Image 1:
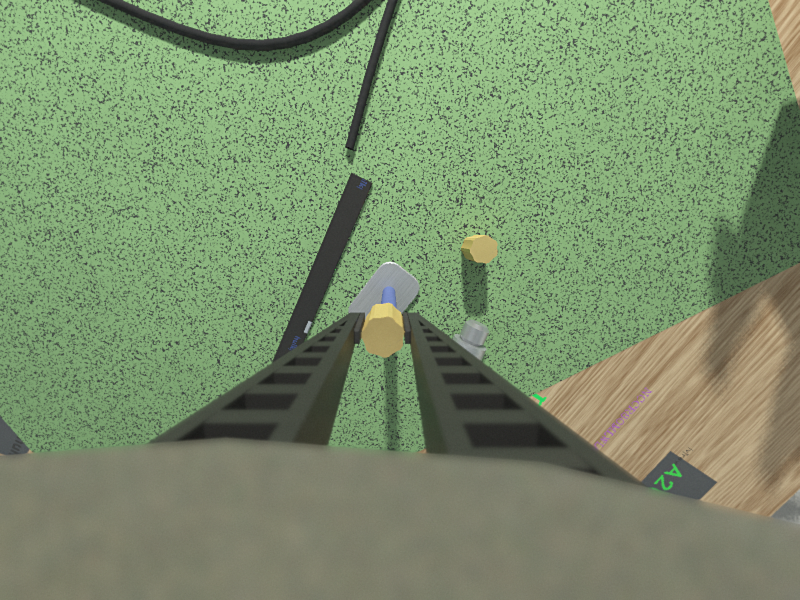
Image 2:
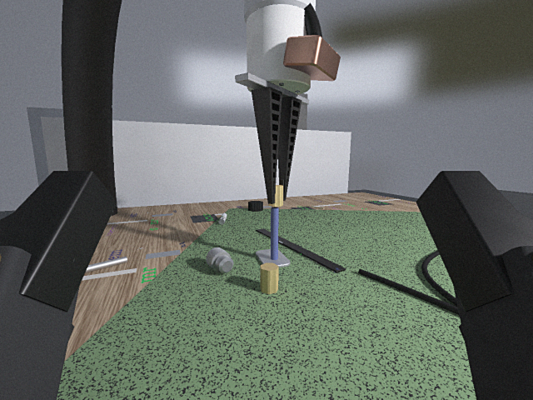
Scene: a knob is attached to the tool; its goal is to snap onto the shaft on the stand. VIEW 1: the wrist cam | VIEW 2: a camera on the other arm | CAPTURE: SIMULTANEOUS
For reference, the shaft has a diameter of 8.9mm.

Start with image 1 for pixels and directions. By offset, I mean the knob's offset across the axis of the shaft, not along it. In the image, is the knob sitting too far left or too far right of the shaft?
Left
